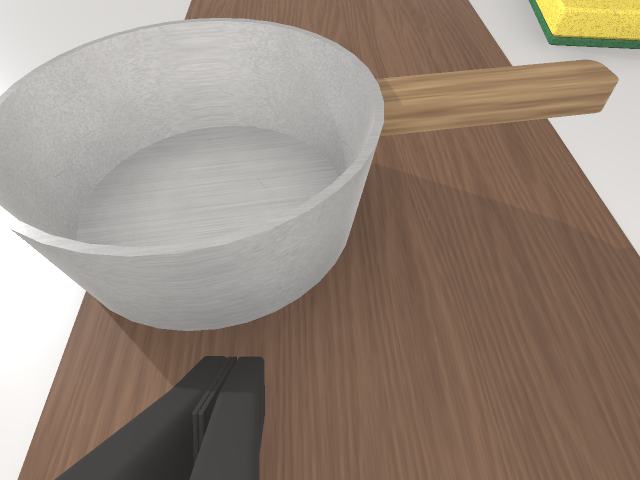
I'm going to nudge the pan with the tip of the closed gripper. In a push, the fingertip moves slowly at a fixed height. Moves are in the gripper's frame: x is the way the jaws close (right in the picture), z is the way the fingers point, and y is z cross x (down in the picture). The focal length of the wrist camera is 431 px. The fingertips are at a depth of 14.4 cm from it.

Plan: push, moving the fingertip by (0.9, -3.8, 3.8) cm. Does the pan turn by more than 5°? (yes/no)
yes

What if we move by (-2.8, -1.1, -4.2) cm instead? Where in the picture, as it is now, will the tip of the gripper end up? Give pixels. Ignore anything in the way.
(74, 417)

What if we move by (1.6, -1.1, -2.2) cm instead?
(272, 383)

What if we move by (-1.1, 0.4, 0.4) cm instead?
(204, 393)

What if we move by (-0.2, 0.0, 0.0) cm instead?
(227, 388)

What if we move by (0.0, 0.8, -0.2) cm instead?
(231, 415)
